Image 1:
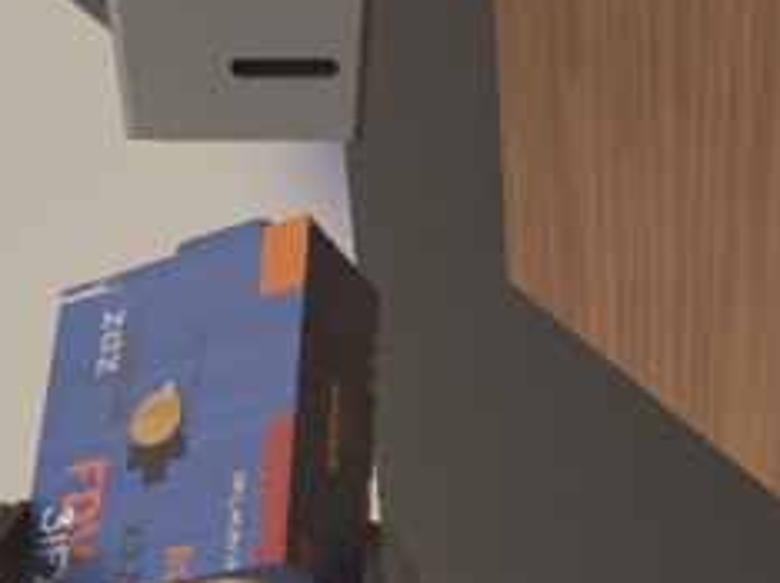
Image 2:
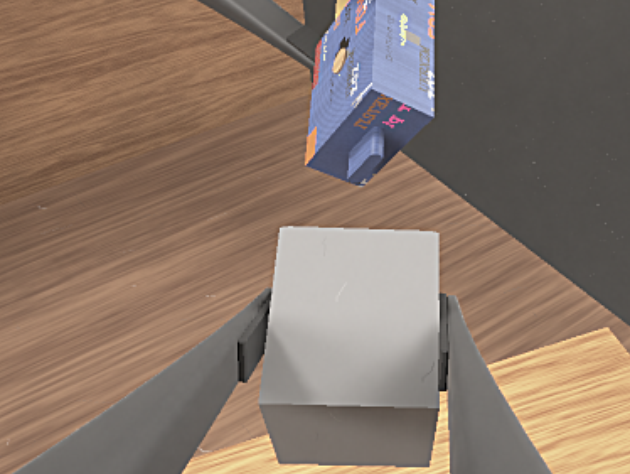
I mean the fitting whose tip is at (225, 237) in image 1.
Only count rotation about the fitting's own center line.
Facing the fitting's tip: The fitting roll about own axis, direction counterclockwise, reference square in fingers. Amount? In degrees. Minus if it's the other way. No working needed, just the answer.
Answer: -30.9
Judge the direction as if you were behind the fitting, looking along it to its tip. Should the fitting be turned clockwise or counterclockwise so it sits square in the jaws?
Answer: clockwise
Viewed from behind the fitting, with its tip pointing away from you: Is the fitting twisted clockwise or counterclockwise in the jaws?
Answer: counterclockwise
